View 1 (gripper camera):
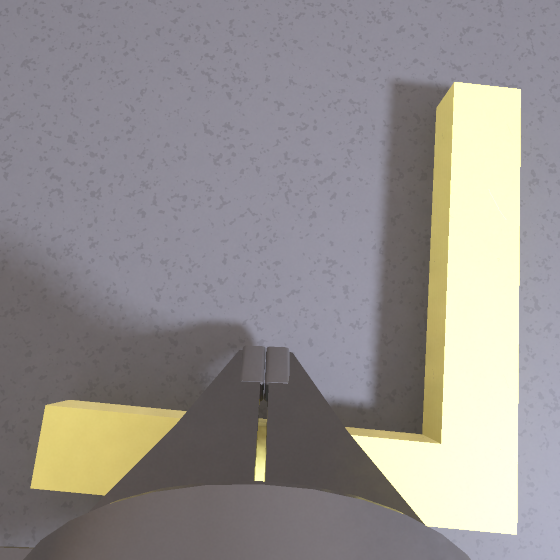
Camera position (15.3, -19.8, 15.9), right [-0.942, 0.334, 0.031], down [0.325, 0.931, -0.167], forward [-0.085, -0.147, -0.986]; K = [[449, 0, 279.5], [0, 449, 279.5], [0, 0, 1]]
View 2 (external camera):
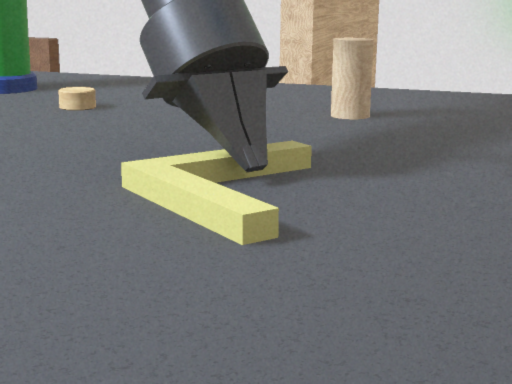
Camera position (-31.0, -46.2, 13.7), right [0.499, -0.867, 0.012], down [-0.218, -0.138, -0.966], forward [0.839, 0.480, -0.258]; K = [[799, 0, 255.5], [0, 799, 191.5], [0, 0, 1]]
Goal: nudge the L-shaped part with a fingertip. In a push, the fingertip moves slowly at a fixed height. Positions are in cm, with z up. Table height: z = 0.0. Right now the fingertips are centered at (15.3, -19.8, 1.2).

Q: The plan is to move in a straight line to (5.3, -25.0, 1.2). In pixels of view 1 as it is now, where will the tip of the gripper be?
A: (481, 124)

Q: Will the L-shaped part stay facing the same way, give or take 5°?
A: No.

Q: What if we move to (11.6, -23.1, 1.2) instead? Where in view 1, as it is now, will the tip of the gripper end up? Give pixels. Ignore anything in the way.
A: (336, 226)

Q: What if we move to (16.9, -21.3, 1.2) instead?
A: (204, 327)
